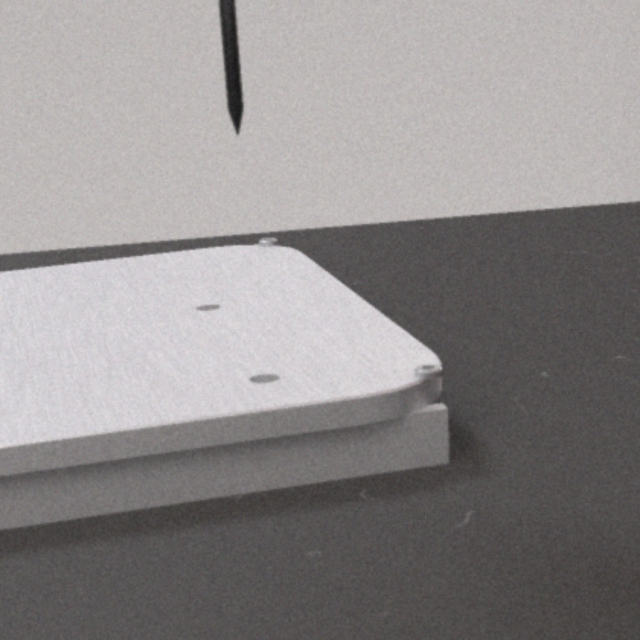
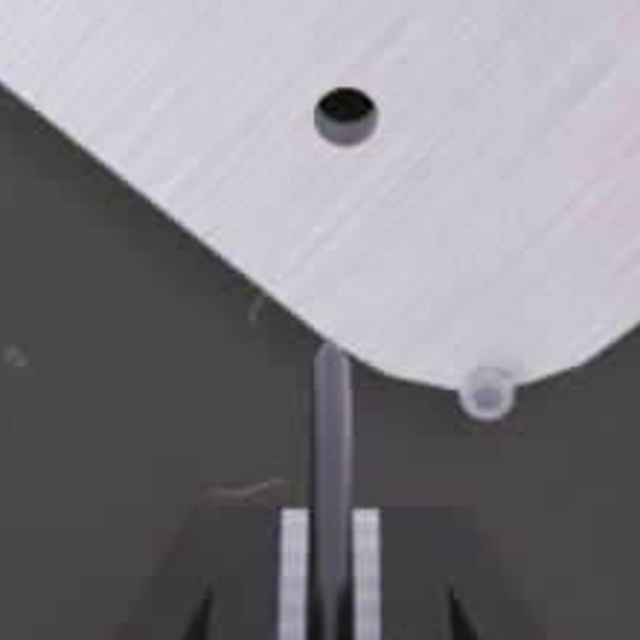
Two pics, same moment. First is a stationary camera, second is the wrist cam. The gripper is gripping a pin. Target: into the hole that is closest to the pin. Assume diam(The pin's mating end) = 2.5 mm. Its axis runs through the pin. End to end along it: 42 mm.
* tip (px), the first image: (237, 135)
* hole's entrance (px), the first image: (264, 378)
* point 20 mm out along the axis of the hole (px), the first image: (255, 257)
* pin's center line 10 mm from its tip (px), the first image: (232, 66)
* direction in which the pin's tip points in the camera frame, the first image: [0.07, 0.91, 0.40]
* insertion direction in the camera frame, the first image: [0.07, 0.91, 0.40]
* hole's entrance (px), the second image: (346, 117)
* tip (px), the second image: (330, 340)
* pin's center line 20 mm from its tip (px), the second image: (330, 499)
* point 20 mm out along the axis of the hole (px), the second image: (347, 224)
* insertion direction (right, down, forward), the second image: [-0.02, -0.32, 0.95]
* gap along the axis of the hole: 39.1 mm
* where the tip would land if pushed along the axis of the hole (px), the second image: (331, 110)
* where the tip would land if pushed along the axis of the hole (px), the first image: (257, 380)
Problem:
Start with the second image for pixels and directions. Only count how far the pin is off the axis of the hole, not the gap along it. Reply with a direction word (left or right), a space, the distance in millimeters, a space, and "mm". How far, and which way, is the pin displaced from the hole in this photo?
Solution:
left 1.2 mm
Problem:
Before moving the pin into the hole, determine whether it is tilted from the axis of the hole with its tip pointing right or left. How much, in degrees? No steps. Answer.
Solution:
0°
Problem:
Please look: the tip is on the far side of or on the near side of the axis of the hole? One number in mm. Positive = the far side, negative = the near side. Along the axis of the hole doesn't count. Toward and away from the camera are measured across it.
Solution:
-0.6
